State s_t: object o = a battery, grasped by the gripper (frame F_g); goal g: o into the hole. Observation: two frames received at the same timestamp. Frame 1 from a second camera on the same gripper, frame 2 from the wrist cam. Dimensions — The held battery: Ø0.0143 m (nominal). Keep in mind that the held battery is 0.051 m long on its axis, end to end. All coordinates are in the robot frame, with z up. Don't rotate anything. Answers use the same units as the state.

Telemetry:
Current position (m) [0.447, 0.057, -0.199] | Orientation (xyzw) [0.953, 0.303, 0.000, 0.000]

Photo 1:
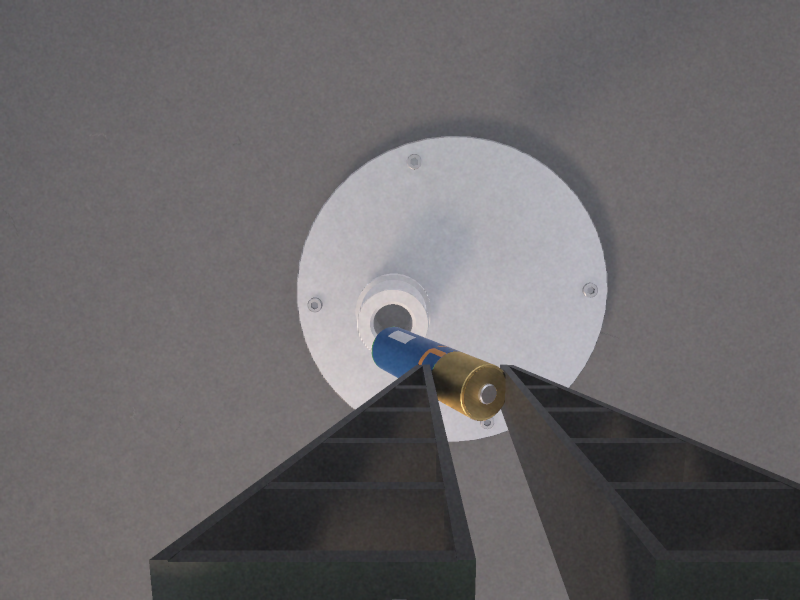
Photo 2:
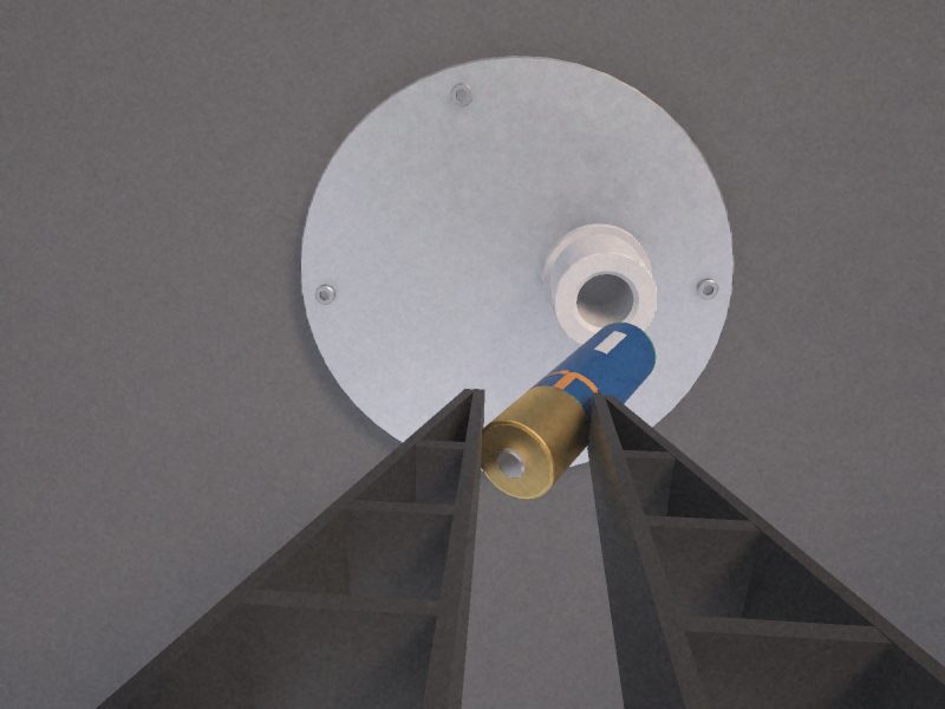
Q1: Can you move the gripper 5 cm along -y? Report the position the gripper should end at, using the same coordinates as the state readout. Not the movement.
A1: [0.447, 0.007, -0.199]
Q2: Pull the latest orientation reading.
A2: [0.953, 0.303, 0.000, 0.000]
